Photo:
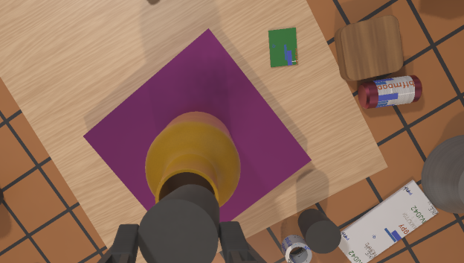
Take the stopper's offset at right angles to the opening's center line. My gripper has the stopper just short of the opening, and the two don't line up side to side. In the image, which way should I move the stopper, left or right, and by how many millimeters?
Left, 3.3 mm
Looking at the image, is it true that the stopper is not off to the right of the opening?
No
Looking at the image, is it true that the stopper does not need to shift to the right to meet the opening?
Yes
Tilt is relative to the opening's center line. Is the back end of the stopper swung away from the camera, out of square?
No
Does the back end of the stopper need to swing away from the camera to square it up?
Yes
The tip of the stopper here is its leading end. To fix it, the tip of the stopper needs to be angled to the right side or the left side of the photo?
It needs to be angled to the left side.
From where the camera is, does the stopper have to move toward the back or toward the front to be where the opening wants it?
front
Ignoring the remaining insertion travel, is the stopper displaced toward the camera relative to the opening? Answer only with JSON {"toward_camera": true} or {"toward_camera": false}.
{"toward_camera": false}
